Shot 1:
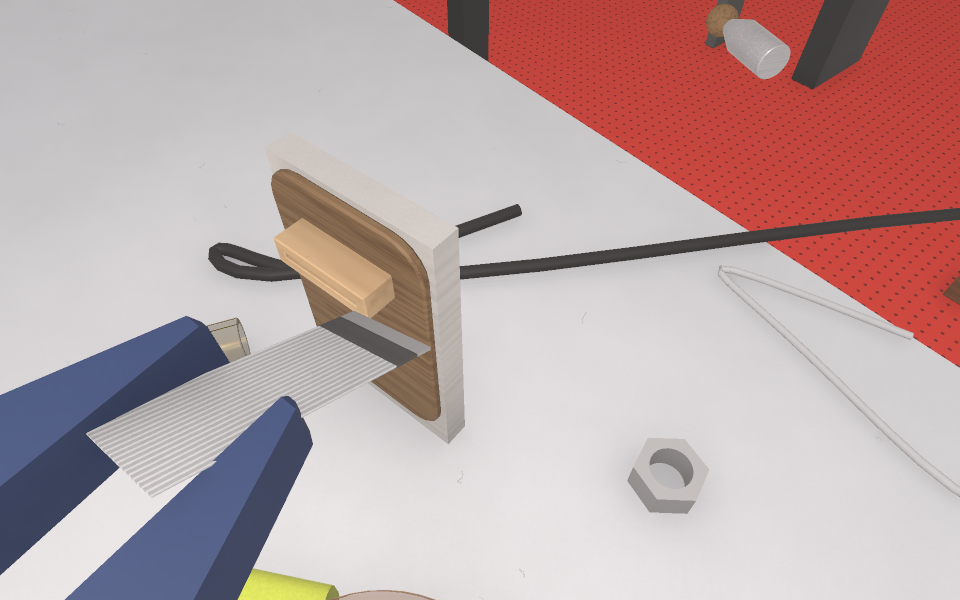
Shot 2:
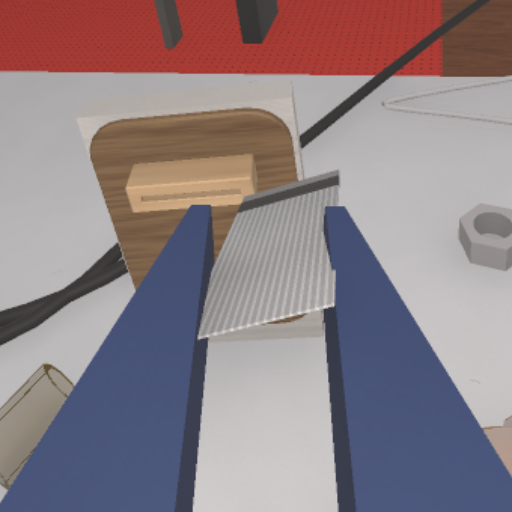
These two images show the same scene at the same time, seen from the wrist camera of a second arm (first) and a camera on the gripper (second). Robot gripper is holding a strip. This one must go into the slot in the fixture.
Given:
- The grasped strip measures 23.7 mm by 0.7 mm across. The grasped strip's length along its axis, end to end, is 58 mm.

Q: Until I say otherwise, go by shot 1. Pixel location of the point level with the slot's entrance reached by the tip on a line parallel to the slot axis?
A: (394, 326)
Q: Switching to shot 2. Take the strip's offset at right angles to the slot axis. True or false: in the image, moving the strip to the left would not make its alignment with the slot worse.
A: True
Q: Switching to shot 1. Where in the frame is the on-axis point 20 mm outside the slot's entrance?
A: (251, 331)
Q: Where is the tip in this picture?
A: (390, 329)
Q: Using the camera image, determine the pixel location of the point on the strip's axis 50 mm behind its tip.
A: (166, 434)
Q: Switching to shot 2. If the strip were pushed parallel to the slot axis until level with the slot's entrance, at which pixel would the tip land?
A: (291, 181)
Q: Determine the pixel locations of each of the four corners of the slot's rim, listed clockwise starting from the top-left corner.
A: (140, 197), (239, 189), (240, 195), (142, 202)
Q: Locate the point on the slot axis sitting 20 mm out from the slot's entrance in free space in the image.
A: (177, 259)
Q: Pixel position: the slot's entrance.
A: (190, 196)
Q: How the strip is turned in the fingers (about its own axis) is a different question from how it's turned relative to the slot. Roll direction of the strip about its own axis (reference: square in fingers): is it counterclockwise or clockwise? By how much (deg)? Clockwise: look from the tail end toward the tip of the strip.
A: Counterclockwise, 19.7°
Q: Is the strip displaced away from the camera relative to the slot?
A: No
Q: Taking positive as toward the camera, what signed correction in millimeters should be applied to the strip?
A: -7.8 mm
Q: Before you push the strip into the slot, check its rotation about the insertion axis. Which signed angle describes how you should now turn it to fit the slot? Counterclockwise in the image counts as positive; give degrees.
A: -13.3°
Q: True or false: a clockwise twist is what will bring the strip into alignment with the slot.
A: True
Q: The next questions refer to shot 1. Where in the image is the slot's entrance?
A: (319, 278)
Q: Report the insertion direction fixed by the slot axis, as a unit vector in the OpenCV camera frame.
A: [0.63, -0.60, 0.50]
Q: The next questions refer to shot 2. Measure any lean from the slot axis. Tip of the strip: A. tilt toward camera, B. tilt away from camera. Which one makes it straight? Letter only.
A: A
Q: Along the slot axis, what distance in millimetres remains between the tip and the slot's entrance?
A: 1.1 mm
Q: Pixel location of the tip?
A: (291, 184)
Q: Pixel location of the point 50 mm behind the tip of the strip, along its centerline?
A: (263, 293)
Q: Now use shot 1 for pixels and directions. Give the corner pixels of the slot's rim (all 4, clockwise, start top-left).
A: (284, 252), (354, 301), (355, 306), (285, 257)
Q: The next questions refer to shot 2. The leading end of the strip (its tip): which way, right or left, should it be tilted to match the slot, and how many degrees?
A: Left, 7.6°
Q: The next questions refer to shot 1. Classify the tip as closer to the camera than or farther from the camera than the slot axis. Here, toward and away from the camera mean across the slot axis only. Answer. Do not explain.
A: Closer
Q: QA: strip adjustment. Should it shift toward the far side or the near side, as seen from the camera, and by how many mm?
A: Far side, 16.2 mm
